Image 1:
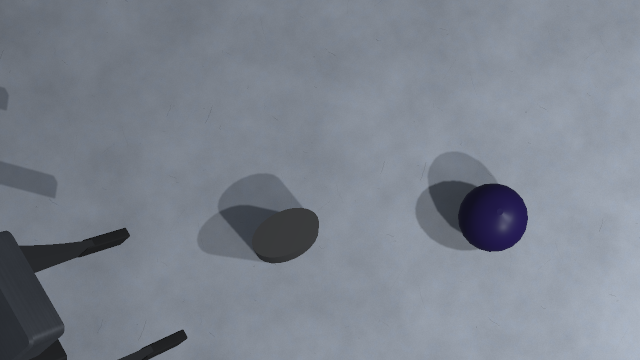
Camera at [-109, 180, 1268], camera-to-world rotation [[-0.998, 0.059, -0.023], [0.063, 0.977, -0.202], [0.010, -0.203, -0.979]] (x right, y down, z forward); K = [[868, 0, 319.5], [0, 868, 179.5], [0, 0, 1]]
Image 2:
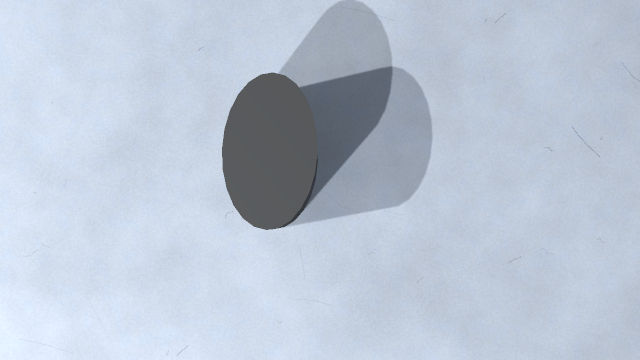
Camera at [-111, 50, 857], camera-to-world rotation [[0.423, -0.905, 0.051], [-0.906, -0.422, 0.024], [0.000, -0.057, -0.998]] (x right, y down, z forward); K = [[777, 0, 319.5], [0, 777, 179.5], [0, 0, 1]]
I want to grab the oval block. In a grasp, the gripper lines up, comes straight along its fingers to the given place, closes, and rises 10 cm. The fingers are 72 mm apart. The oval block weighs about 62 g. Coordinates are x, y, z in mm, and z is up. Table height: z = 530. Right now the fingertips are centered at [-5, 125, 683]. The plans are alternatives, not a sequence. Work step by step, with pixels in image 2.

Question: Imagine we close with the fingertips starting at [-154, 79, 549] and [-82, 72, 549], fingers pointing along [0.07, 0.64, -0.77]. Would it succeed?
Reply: Open fingertips: [206, 291] and [300, 135]
Their height above the table: 19 mm
Way in: a finger hits the oval block at [316, 138].
Answer: No.

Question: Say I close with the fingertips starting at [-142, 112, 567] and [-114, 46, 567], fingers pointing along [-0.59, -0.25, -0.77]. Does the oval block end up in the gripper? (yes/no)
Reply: Open fingertips: [134, 230] and [327, 236]
Their height above the table: 37 mm
Way in: clear.
The fingers overlap it by 13 mm from their tips.
They meet a corner or a slope.
That's too steep for friction to hold.
Answer: no

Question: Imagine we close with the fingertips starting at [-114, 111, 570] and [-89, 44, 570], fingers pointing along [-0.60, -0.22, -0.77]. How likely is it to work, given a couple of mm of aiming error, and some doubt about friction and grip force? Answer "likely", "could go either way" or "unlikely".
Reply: Open fingertips: [165, 161] and [359, 177]
Their height above the table: 40 mm
Way in: clear.
The fingers overlap it by 9 mm from their tips.
Width at the pads: 34 mm
Once gripped, the pads press on it head-on.
Weight: about 62 g
Center of mass: [273, 155]
The pads can hold that.
Answer: likely

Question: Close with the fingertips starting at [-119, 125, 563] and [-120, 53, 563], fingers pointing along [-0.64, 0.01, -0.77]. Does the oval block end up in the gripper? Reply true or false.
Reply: Open fingertips: [132, 160] and [303, 243]
Their height above the table: 33 mm
Way in: clear.
The fingers overlap it by 18 mm from their tips.
Width at the pads: 32 mm
Once gripped, the pads press on it about 20° from head-on.
Weight: about 62 g
Center of mass: [273, 155]
The pads can hold that.
Answer: true
